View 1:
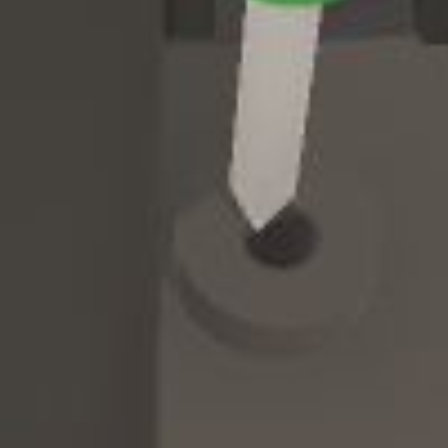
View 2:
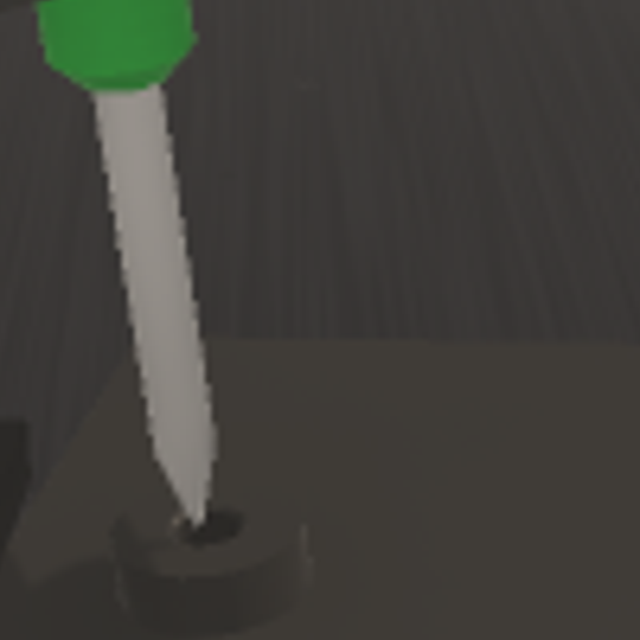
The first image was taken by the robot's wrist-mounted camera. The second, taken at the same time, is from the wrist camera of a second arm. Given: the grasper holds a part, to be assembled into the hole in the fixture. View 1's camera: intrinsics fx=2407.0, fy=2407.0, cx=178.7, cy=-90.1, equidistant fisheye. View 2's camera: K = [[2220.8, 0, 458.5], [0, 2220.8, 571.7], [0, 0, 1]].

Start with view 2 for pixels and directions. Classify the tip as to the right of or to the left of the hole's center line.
left
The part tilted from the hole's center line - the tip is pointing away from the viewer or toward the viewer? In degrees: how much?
away, 1.4°
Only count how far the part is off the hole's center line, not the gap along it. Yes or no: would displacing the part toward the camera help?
No
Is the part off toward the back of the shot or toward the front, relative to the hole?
Toward the front
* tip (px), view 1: [258, 225]
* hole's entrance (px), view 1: [279, 232]
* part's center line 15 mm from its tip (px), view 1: [270, 121]
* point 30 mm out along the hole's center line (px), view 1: [323, 8]
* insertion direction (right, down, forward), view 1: [-0.05, 0.56, 0.83]
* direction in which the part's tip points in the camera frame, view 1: [-0.02, 0.56, 0.83]
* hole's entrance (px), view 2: [207, 525]
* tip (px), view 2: [197, 524]
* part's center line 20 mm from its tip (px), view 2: [158, 281]
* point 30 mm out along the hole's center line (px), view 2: [151, 147]
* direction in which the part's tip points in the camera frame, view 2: [0.07, 0.83, 0.55]
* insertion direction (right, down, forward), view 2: [0.06, 0.84, 0.53]
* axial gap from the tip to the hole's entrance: 1 mm
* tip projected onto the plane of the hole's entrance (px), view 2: [199, 536]
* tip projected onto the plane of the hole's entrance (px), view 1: [256, 232]
